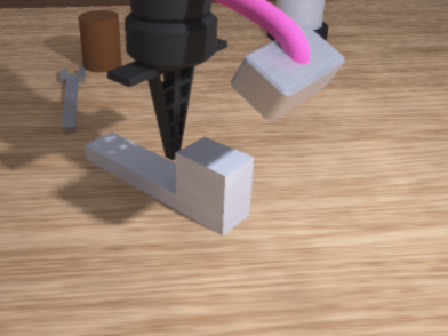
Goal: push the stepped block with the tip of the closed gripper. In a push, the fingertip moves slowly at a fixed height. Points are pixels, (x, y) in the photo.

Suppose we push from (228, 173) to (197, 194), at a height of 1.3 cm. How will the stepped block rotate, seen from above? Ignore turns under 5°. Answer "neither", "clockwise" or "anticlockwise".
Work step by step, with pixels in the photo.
In the photo, it goes mostly left.
The center of mass is at (181, 177). Projected to the push's height, it's at (181, 183).
The push's line passes below the center of mass.
Pushing left, below the center of mass, turns it clockwise.
Answer: clockwise
